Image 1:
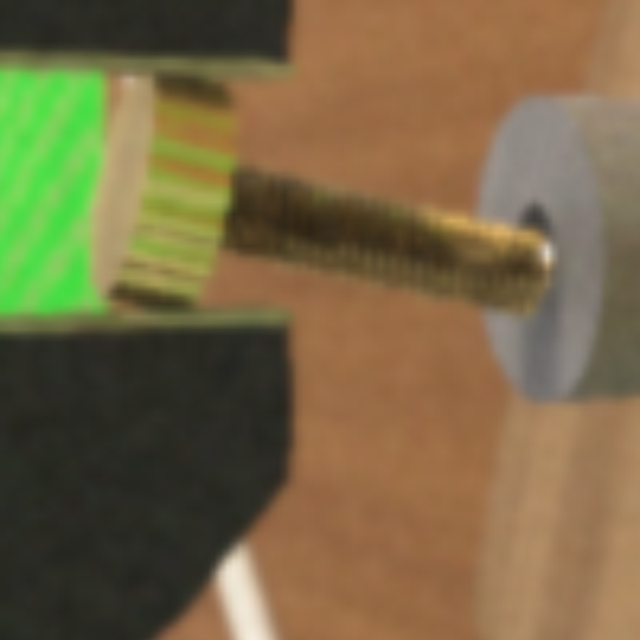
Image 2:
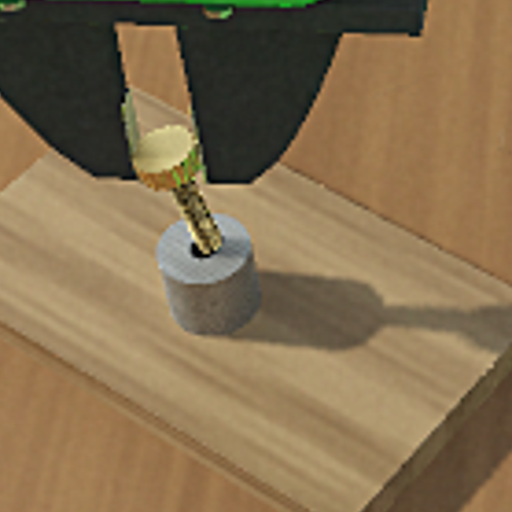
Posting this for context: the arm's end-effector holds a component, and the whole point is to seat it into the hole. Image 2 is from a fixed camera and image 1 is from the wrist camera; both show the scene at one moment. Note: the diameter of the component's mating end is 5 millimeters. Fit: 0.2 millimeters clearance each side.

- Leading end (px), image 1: (531, 275)
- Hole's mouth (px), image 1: (535, 250)
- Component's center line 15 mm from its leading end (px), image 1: (297, 223)
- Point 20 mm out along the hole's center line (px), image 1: (212, 256)
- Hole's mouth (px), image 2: (203, 247)
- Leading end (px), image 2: (211, 243)
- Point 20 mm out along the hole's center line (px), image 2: (187, 175)
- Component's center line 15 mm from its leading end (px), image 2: (183, 188)
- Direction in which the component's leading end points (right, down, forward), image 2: [0.23, 0.68, 0.70]
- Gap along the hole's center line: 1 mm
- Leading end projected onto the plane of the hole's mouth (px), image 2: (211, 245)
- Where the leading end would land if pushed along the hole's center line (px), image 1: (541, 275)

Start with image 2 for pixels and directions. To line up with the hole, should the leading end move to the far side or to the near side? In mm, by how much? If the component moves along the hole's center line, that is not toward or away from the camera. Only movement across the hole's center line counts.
0 mm

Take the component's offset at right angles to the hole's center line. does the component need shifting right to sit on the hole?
no

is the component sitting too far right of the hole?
yes

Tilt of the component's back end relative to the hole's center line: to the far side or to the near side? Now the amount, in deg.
5 degrees to the far side

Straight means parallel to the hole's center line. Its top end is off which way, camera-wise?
Away from the camera.
